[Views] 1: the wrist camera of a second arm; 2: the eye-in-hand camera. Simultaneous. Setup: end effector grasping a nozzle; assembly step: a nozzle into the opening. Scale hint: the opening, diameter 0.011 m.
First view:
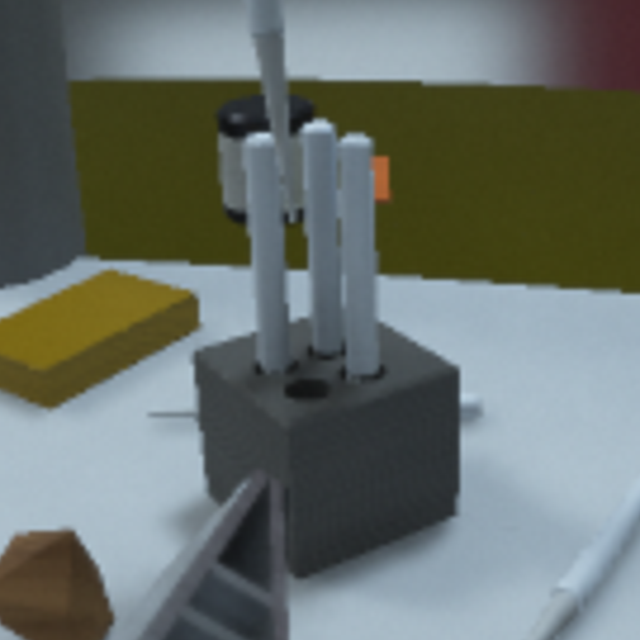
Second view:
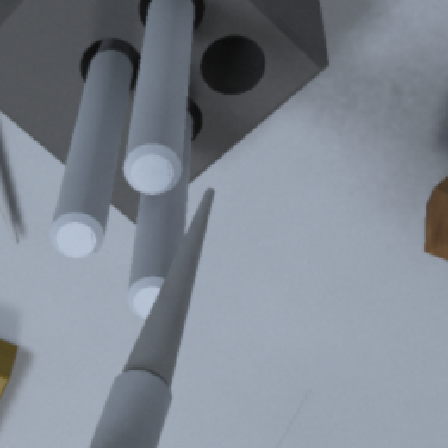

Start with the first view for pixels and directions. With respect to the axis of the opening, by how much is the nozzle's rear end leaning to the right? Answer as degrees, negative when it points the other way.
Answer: -4.5
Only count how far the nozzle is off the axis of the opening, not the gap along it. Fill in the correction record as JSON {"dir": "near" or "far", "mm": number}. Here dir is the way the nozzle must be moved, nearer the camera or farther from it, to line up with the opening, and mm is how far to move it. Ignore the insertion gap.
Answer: {"dir": "near", "mm": 3.4}
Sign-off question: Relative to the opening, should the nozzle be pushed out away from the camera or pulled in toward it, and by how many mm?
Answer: In toward the camera, 3.4 mm
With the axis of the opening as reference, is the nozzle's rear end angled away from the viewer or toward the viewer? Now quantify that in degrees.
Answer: 12.1° away
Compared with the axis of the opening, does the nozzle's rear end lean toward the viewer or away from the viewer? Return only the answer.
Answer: Away
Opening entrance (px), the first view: [308, 389]
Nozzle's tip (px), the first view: [293, 222]
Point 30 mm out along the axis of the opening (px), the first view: [301, 265]
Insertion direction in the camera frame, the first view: [0.05, 0.89, 0.45]
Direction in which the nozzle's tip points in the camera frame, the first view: [0.13, 0.96, 0.25]
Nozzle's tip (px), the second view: [210, 190]
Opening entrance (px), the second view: [232, 65]
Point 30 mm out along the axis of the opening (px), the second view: [231, 149]
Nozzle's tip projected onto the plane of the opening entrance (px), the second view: [214, 77]
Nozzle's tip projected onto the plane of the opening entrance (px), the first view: [302, 383]
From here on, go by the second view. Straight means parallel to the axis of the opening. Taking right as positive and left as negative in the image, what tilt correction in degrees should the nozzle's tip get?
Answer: -10.5°
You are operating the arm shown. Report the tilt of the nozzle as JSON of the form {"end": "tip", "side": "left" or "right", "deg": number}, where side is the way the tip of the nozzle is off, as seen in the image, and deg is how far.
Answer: {"end": "tip", "side": "right", "deg": 10.5}
